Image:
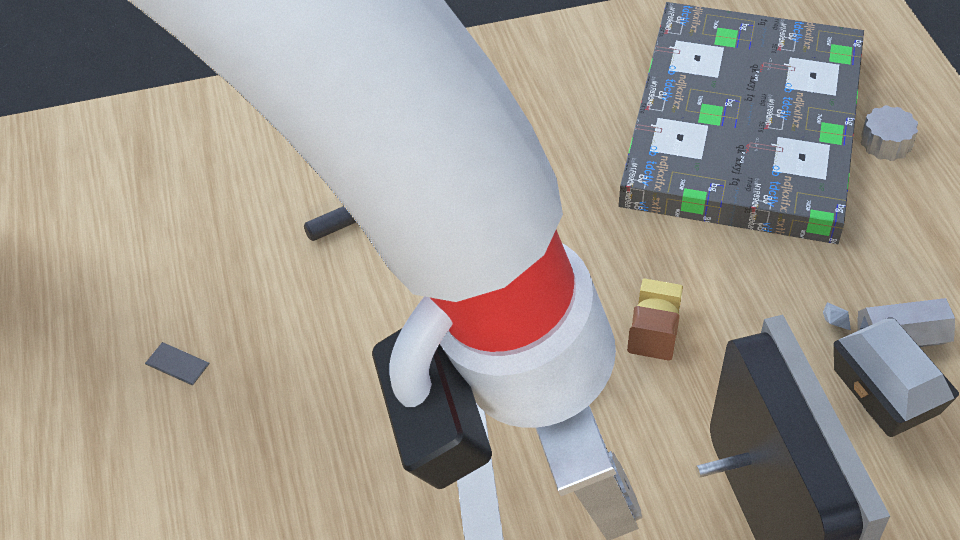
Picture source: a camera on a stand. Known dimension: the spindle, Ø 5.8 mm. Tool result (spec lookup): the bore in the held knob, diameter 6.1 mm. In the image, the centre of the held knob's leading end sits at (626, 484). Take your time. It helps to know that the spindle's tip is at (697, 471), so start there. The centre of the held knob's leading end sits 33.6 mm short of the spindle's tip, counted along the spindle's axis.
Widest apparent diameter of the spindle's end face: 13 px
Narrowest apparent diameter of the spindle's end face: 3 px
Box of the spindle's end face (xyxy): [695, 465, 700, 477]
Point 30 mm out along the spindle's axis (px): (636, 487)
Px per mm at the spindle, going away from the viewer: 0.6
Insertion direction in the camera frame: [0.96, -0.22, 0.15]
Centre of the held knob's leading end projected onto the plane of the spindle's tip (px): (695, 466)
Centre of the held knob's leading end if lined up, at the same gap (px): (628, 489)
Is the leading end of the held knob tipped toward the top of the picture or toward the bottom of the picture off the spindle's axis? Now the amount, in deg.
Up, 10°
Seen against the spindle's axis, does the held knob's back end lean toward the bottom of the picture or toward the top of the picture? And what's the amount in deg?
Down, 10°
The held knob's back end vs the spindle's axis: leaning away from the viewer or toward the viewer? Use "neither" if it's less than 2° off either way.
Away
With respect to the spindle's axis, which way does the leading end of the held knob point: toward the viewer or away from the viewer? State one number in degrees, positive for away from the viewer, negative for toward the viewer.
-18
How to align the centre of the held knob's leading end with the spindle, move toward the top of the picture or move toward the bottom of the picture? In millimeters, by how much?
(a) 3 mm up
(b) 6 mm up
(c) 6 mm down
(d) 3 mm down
d
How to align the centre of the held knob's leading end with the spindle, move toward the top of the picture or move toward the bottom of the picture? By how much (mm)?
Down, 3 mm
